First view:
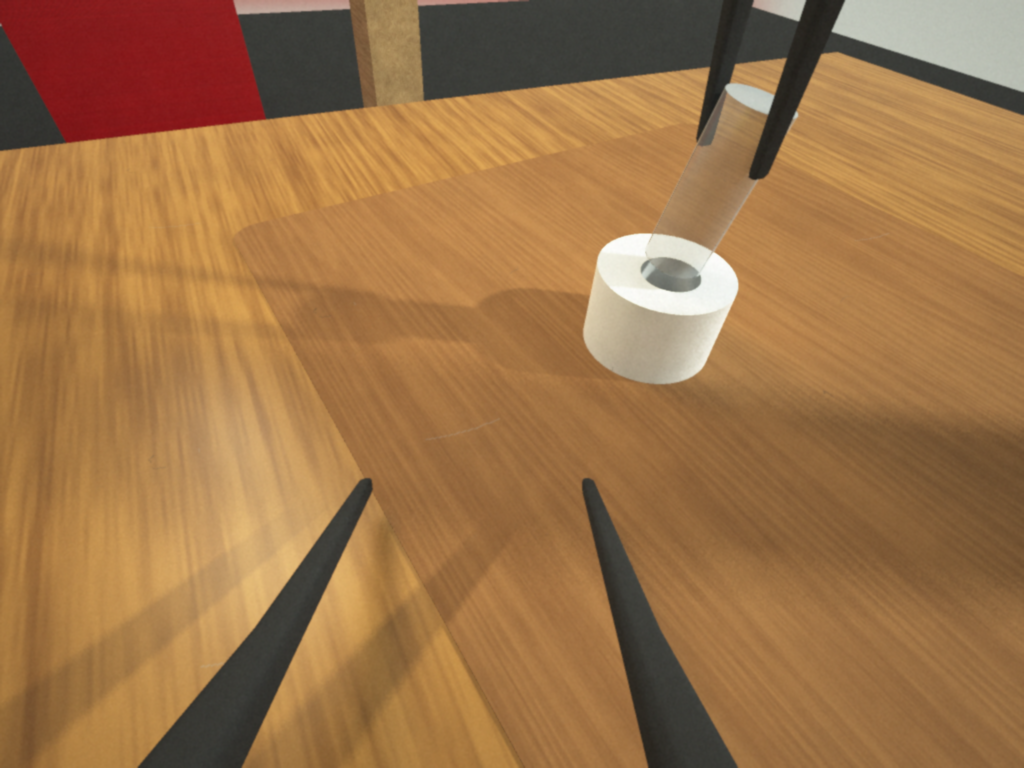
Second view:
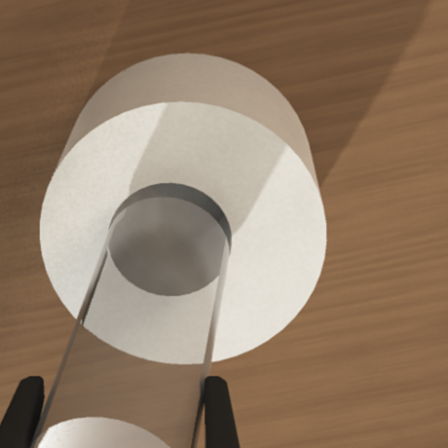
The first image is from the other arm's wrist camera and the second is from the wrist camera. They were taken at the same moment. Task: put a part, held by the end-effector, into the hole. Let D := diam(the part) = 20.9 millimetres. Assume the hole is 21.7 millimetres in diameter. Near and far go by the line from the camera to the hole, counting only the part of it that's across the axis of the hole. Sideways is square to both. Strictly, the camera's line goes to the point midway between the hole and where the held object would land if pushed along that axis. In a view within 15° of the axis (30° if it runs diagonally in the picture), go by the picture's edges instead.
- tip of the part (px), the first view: (672, 261)
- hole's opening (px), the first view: (670, 274)
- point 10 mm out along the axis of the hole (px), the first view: (678, 249)
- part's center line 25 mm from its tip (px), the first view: (708, 196)
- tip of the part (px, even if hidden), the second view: (168, 247)
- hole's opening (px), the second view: (169, 240)
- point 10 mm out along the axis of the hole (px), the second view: (166, 265)
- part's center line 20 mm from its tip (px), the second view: (149, 318)
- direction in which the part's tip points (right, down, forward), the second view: [0.12, -0.49, 0.86]
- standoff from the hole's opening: 5 mm
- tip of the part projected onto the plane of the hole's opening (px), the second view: (170, 234)
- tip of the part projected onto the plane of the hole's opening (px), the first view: (667, 274)

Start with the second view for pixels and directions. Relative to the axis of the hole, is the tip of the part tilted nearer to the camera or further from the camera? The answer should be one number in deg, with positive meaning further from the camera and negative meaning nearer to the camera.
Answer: -9

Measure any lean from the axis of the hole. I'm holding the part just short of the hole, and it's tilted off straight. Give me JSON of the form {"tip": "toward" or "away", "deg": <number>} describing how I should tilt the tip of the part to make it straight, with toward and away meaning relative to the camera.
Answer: {"tip": "away", "deg": 9}

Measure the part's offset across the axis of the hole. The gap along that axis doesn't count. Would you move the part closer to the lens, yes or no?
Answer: No

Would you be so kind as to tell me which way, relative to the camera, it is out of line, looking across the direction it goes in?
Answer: Toward the camera

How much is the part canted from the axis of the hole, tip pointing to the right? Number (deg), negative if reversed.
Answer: 5
